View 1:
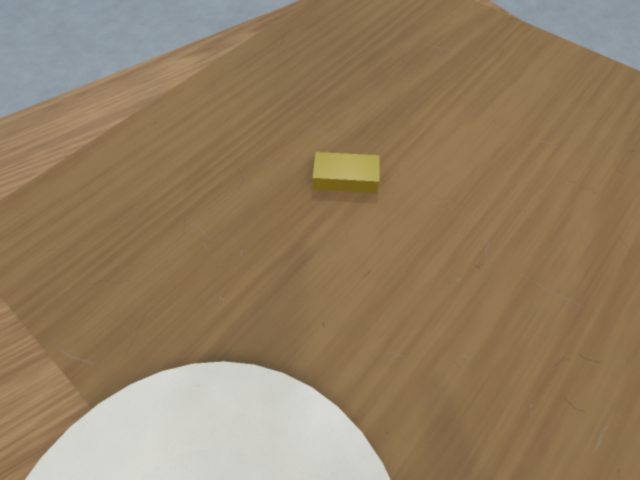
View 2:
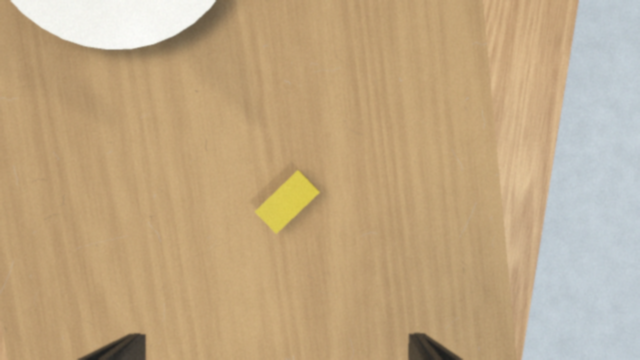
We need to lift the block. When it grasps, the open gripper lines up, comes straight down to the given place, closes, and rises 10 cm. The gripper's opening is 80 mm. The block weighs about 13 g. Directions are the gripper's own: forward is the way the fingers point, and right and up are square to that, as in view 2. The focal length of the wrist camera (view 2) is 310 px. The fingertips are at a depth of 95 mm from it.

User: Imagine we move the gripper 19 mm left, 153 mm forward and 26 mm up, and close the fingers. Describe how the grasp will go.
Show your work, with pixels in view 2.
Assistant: Open fingertips: [225, 201] and [326, 202]
Their height above the table: 5 mm
Way in: clear.
The fingers overlap it by 8 mm from their tips.
Width at the pads: 34 mm
Once gripped, the pads press on it about 10° from head-on.
Weight: about 13 g
Center of mass: [287, 201], 1 mm horizontally from the middle of where it's gripped
The pads can hold that.
Answer: It's held firmly, and lifts cleanly.

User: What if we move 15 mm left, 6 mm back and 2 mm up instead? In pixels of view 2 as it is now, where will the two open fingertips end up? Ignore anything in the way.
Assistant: [82, 350] and [362, 349]

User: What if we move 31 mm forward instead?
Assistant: [187, 301] and [384, 301]
